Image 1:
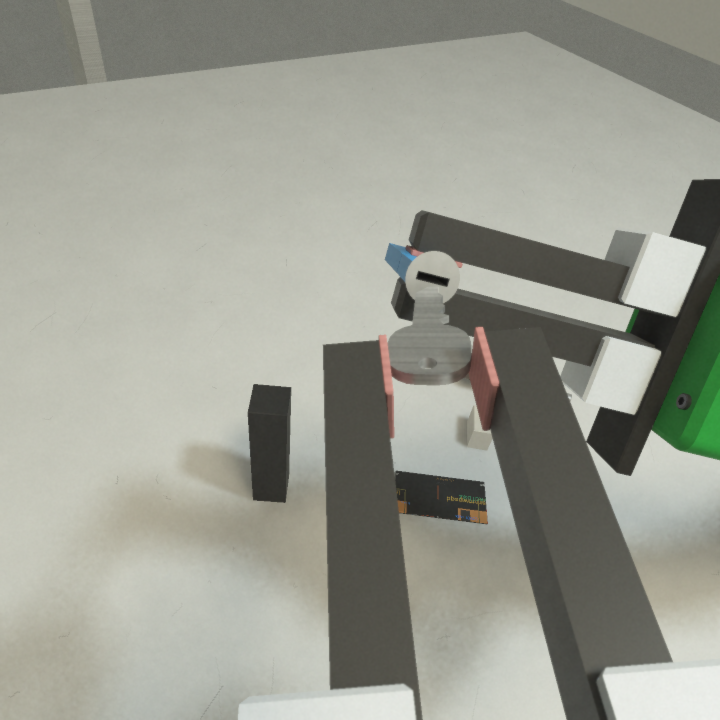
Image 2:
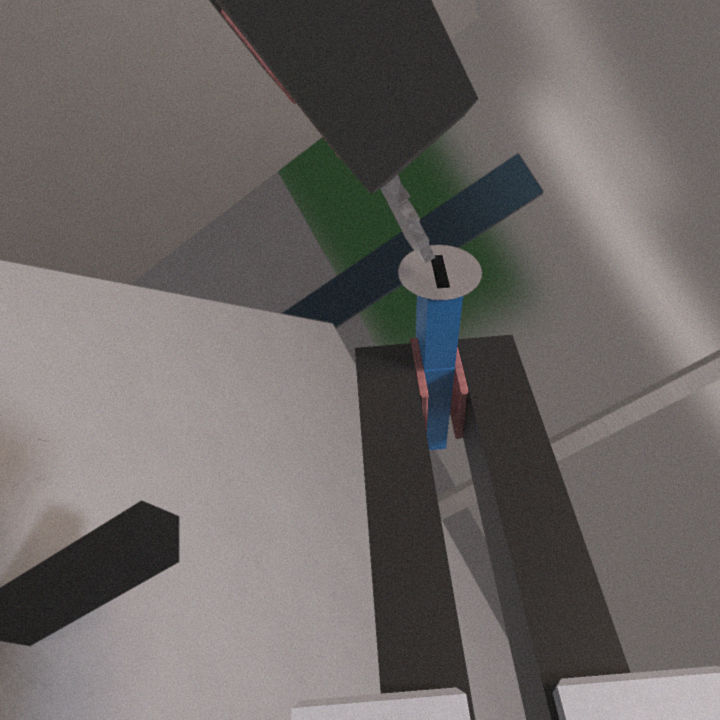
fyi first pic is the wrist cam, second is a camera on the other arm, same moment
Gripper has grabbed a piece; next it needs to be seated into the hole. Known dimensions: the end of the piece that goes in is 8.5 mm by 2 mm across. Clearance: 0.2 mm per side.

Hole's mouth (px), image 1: (432, 278)
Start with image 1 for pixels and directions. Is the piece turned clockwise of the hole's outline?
No.
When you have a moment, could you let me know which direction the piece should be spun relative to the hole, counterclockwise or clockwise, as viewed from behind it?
Clockwise
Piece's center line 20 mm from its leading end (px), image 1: (430, 334)
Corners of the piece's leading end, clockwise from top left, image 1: (428, 286), (438, 286), (438, 293), (428, 293)
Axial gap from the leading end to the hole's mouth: 3 mm
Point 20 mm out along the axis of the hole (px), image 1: (450, 293)
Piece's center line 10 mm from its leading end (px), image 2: (404, 210)
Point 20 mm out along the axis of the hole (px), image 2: (446, 167)
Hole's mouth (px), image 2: (439, 271)
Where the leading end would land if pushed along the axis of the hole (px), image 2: (426, 272)
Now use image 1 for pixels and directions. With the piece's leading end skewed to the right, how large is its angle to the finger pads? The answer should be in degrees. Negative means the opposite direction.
11
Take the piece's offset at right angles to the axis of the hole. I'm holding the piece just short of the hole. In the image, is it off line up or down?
down
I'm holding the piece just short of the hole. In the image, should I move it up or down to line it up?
up
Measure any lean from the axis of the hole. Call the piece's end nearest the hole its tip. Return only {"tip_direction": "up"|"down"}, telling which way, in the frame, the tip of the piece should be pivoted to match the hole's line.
{"tip_direction": "down"}
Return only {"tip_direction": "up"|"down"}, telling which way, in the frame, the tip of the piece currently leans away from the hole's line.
{"tip_direction": "up"}
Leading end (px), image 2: (427, 257)
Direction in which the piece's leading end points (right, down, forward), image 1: [0.14, -0.61, 0.78]
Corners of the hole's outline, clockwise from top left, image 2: (429, 255), (442, 254), (450, 287), (437, 288)
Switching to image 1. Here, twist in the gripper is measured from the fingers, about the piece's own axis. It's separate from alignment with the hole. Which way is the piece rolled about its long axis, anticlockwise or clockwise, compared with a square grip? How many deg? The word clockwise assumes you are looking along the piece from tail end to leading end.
2° anticlockwise
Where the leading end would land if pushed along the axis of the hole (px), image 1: (430, 287)
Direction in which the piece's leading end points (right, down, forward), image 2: [0.45, 0.65, 0.62]
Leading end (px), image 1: (433, 289)
